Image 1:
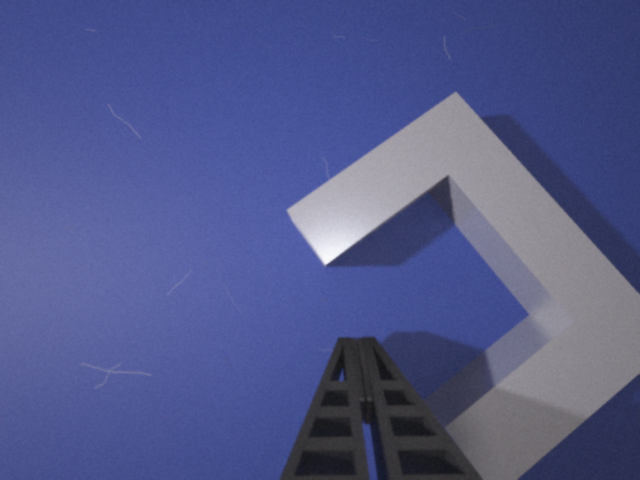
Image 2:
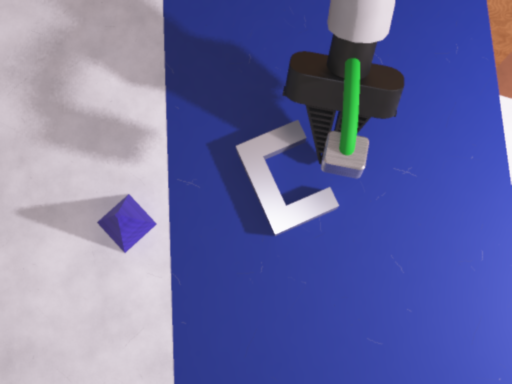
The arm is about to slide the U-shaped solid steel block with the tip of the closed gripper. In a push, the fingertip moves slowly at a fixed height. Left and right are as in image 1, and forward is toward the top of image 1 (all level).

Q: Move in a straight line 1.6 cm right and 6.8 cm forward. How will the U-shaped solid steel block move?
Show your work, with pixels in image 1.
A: The push goes from [355, 349] to [394, 156].
In image 1, it goes mostly up.
The center of mass is at [475, 260].
The push's line passes left of the center of mass.
Pushing up, left of the center of mass, turns it clockwise.
Answer: It slides, and turns clockwise by about 30° (seen from above).
